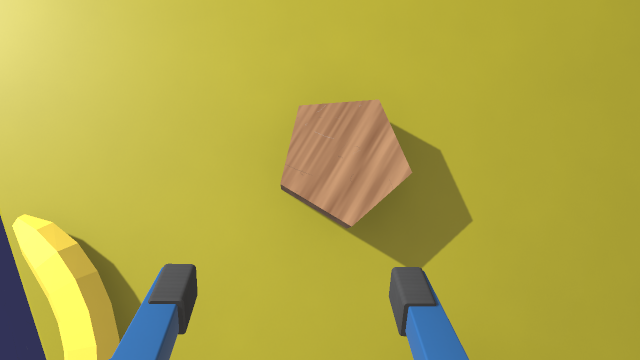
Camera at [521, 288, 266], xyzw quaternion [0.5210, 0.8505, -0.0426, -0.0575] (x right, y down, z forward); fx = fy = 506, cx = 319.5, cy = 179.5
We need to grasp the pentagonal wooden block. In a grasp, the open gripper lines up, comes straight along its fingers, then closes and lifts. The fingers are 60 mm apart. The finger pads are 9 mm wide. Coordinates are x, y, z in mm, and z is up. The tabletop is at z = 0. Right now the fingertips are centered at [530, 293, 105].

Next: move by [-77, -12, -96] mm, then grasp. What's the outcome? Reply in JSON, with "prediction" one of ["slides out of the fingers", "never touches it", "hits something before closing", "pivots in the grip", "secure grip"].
{"prediction": "secure grip"}

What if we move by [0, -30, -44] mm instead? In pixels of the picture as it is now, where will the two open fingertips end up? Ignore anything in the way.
[151, 238] and [302, 241]

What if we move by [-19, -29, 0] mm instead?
[145, 184] and [335, 188]

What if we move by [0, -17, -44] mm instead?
[179, 253] and [330, 255]
